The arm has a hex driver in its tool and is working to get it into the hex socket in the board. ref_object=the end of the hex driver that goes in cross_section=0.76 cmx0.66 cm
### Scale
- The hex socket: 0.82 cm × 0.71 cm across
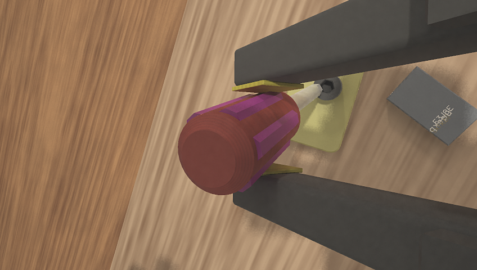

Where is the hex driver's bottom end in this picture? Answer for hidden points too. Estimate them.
[316, 89]
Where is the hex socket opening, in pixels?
[326, 86]
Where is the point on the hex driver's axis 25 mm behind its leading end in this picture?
[307, 95]
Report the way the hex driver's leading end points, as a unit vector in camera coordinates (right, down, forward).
[0.39, -0.24, 0.89]
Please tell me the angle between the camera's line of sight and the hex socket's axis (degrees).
7
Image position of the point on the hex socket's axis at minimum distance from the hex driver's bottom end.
[324, 86]
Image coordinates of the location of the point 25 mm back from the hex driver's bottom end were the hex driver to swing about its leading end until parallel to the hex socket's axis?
[308, 89]
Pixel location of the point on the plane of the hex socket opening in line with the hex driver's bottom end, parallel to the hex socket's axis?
[318, 89]
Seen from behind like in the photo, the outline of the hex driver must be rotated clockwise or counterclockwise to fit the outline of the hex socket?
clockwise
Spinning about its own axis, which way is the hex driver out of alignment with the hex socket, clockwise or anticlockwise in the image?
It's out anticlockwise.
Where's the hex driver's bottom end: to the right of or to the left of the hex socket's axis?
left
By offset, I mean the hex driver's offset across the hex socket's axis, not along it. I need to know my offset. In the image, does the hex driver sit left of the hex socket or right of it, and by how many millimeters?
Left of it, 4.7 mm
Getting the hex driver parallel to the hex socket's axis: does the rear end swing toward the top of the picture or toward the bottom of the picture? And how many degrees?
7° up
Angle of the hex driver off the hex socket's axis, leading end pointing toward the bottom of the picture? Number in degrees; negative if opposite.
-7
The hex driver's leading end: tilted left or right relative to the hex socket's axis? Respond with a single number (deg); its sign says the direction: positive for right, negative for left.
+1
